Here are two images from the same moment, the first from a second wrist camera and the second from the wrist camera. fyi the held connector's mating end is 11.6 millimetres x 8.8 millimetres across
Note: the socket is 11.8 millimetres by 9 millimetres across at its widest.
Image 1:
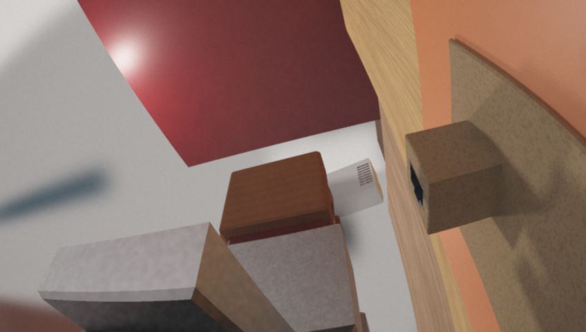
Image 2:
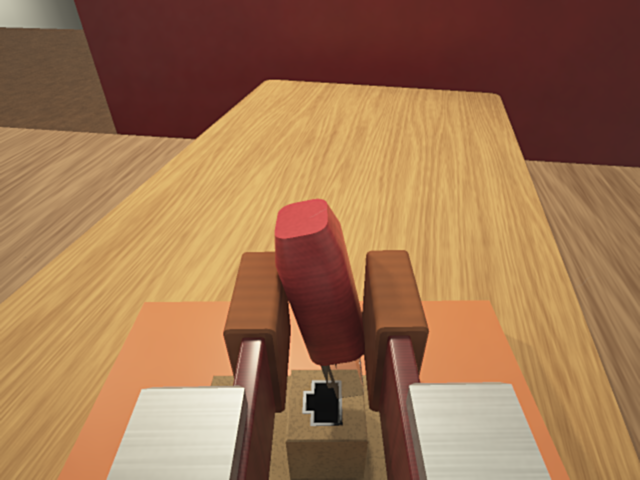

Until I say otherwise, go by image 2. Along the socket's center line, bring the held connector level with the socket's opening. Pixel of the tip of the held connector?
(348, 402)
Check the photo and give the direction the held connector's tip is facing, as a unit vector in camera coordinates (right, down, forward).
[0.22, 0.80, 0.55]
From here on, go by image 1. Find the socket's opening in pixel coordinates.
(416, 184)
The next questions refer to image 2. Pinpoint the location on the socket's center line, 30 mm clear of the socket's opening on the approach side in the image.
(326, 326)
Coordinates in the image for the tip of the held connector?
(349, 377)
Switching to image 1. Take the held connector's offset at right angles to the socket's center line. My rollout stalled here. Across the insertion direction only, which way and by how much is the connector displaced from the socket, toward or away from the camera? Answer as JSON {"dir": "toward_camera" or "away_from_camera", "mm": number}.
{"dir": "toward_camera", "mm": 4.2}
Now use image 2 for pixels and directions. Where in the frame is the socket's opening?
(326, 402)
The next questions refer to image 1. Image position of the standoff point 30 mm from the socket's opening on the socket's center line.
(314, 208)
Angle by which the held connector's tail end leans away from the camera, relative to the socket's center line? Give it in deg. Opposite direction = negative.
10
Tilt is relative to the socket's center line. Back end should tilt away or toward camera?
toward
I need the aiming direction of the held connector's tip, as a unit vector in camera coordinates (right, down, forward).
[0.87, -0.36, -0.33]
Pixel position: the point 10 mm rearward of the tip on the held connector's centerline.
(342, 192)
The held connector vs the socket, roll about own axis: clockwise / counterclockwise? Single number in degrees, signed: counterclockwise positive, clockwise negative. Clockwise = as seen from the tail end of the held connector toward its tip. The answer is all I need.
0
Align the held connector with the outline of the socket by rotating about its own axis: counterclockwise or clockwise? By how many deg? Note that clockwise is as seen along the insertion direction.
0°
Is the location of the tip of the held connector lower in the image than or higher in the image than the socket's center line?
Higher
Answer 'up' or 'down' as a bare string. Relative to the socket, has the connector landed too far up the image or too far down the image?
up
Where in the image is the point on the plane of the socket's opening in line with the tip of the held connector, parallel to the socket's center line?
(416, 169)
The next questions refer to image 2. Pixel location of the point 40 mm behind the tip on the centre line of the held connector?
(311, 251)
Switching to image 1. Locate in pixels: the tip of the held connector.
(376, 179)
